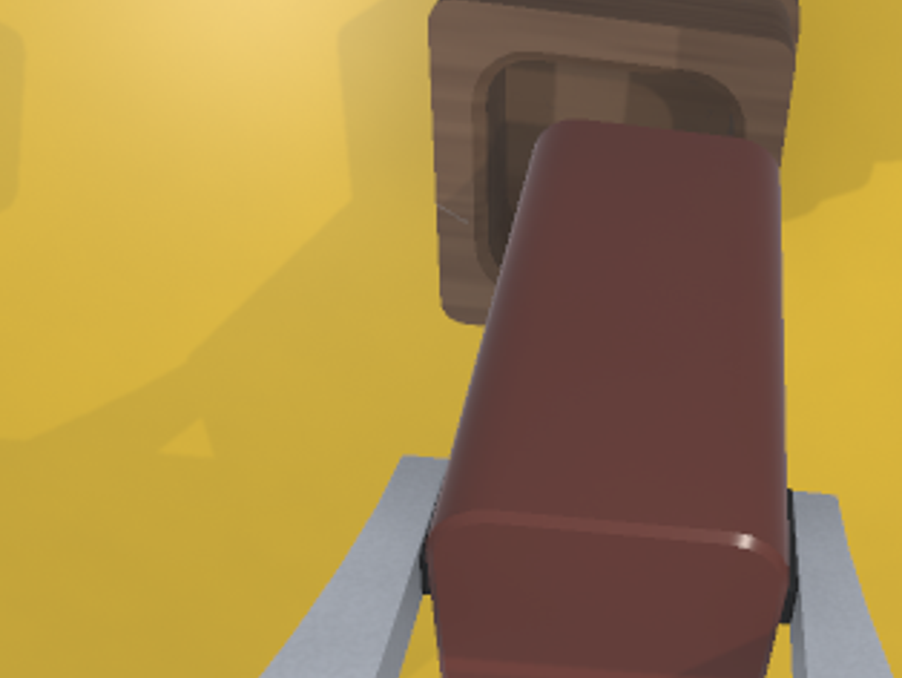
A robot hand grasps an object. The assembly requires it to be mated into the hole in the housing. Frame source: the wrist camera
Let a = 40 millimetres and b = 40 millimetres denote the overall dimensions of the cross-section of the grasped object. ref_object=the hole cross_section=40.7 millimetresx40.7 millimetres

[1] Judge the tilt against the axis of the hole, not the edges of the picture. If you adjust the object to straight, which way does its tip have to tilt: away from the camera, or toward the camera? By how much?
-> Away from the camera, 8 degrees
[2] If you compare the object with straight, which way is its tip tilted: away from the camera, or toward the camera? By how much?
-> Toward the camera, 8 degrees
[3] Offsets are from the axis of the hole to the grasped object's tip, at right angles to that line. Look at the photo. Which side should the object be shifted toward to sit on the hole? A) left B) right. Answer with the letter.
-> A
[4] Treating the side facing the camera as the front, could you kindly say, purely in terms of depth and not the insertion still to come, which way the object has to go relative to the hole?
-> Toward the front
